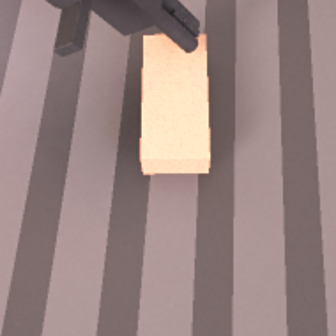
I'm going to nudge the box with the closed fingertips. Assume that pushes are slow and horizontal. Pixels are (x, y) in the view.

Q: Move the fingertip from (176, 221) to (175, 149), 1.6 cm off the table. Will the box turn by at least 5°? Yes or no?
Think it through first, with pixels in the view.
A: In the view, it goes mostly up.
The center of mass is at (175, 102). Projected to the push's height, it's at (175, 97).
The push's line passes through the center of mass.
Pushing up, through the center of mass, slides it with almost no turn.
Answer: No
